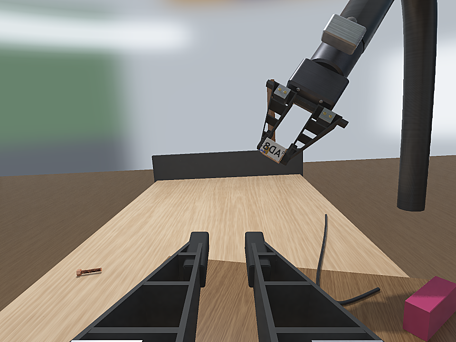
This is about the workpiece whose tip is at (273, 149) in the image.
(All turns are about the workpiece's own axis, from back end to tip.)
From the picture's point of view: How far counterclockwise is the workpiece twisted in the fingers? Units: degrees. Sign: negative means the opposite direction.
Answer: 0
